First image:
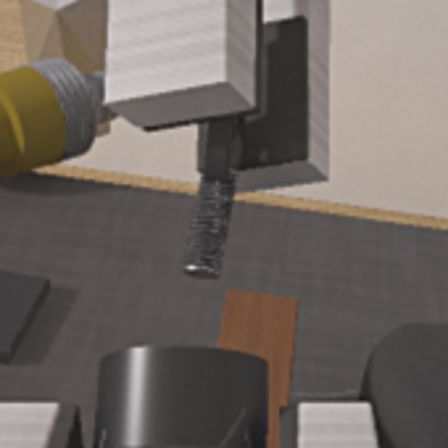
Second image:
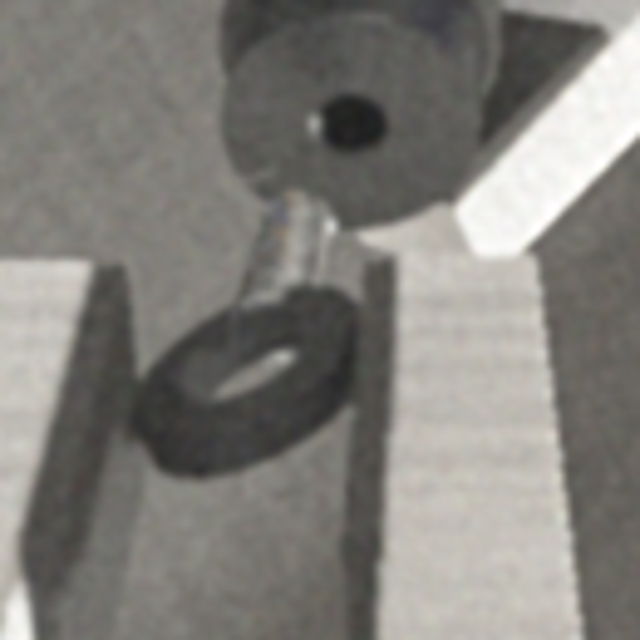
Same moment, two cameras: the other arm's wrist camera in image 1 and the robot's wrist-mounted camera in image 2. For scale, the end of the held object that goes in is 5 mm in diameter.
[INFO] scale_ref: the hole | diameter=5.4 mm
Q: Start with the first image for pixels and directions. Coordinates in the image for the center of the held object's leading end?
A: (201, 274)
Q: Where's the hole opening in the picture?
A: (184, 363)
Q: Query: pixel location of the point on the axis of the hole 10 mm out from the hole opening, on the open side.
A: (188, 281)
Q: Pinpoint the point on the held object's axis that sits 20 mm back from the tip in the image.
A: (228, 130)
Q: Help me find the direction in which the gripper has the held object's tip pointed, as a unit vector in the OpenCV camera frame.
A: [-0.14, 0.91, -0.40]
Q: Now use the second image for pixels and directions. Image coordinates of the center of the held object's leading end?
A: (298, 220)
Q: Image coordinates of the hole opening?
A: (351, 125)
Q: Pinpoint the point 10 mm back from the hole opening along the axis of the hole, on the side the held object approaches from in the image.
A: (342, 205)
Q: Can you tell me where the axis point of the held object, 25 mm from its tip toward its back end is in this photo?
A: (234, 437)
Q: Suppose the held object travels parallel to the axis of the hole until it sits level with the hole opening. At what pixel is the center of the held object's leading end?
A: (311, 125)
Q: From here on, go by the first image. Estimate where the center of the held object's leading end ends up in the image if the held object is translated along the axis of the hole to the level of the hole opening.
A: (197, 368)
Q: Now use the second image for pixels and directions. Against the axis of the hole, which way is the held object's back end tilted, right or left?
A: Left
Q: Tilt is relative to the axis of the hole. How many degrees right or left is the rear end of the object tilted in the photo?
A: 4° left.
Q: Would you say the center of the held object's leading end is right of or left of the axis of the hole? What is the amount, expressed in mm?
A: Left, 3.0 mm
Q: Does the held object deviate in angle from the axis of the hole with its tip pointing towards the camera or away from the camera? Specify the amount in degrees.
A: Away, 7 degrees
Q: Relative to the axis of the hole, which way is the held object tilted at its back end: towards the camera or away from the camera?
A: Towards
